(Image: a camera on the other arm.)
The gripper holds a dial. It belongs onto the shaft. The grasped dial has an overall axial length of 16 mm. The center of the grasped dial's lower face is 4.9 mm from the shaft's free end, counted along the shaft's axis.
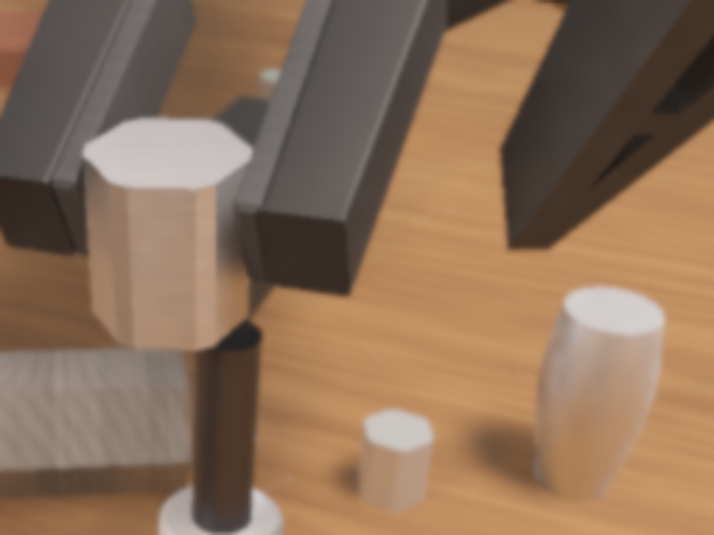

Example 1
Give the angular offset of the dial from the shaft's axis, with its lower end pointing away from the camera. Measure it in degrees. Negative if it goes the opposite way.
3.4
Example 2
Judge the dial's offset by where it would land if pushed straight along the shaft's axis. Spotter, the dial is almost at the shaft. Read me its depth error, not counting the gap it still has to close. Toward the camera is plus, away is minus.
+4.5 mm
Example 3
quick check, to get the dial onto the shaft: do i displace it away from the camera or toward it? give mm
away from the camera, 4.5 mm
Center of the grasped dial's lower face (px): [170, 311]
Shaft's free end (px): [229, 333]
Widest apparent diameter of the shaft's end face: 68 px
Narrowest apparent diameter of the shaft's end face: 34 px
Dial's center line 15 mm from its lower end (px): [168, 162]
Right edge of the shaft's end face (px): [263, 334]
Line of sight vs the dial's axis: 57.3 degrees
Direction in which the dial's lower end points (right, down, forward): [0.01, 0.79, 0.61]
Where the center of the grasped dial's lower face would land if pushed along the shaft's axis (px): [170, 356]
